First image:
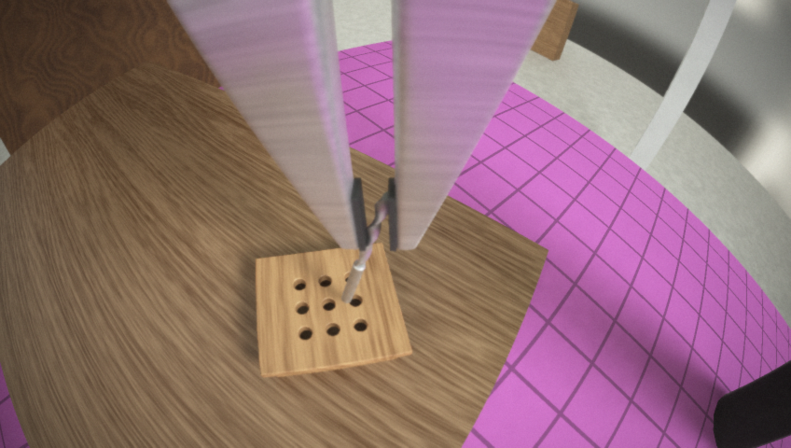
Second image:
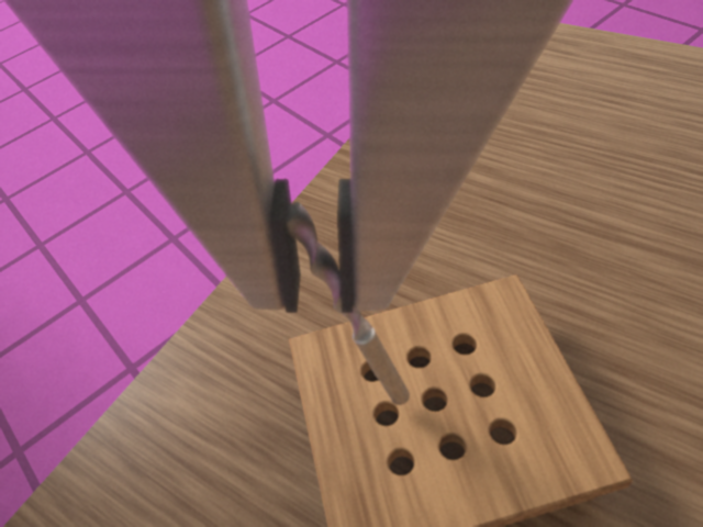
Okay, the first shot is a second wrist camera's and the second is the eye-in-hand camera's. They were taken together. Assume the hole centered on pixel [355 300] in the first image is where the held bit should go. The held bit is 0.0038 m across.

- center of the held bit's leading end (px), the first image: [346, 299]
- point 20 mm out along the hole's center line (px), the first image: [355, 273]
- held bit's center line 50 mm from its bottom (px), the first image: [381, 208]
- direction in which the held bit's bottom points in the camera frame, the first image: [-0.29, 0.61, 0.74]
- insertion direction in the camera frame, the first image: [-0.10, 0.63, 0.77]
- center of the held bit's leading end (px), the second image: [400, 396]
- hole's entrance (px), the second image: [386, 413]
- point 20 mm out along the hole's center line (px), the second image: [376, 363]
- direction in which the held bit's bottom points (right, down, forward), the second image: [0.32, 0.59, 0.74]
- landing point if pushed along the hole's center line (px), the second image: [402, 405]
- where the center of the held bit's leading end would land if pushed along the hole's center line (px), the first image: [346, 303]
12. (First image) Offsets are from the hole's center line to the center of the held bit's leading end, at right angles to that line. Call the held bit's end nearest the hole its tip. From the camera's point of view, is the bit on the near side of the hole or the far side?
The near side.
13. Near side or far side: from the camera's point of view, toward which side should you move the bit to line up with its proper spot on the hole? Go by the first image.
Far side
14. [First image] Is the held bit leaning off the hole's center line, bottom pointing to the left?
yes
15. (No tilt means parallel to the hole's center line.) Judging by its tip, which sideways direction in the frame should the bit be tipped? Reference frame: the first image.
Right
